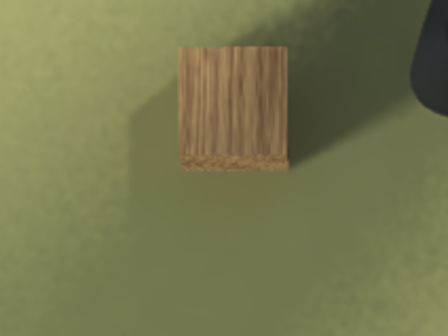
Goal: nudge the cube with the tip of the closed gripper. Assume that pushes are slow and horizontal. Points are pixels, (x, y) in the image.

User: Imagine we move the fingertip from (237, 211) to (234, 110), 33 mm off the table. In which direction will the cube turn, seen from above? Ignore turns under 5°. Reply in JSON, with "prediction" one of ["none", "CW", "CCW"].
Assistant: {"prediction": "none"}
